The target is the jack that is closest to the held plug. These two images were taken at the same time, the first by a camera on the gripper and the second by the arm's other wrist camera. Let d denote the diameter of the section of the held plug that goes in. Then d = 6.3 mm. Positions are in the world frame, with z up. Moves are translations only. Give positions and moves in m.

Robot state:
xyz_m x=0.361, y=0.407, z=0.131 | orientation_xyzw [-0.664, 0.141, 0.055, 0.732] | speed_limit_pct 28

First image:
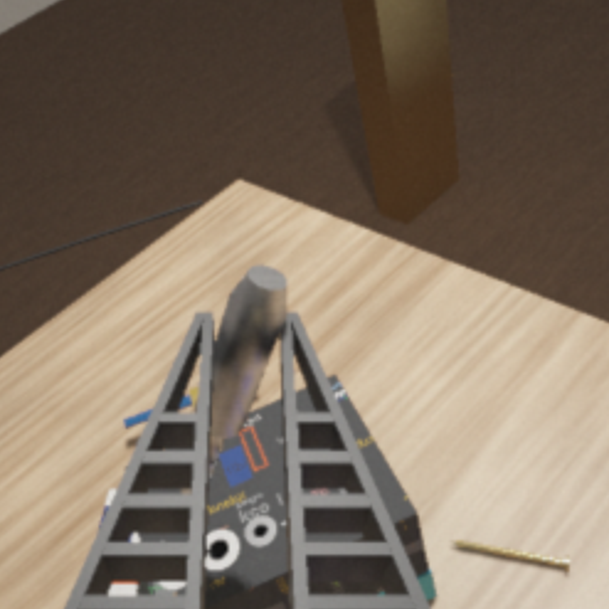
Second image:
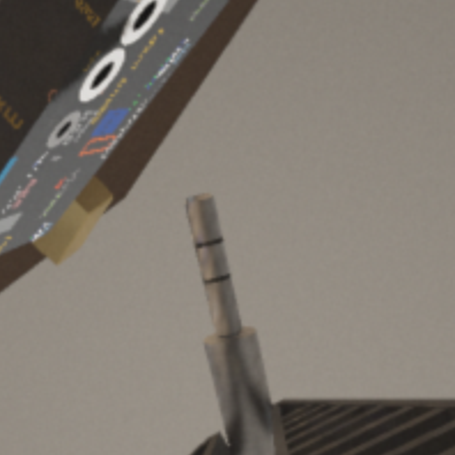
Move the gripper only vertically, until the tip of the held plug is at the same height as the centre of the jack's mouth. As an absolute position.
x=0.361, y=0.407, z=0.103

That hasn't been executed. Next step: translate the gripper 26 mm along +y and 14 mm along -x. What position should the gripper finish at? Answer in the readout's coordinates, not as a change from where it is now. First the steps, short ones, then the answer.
Now at x=0.361, y=0.407, z=0.131
Move by x=-0.014, y=0.026, z=0.000
x: 0.361 - 0.014 = 0.347
y: 0.407 + 0.026 = 0.433
z: 0.131 + 0.000 = 0.131
Answer: x=0.347, y=0.433, z=0.131

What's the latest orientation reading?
[-0.664, 0.141, 0.055, 0.732]
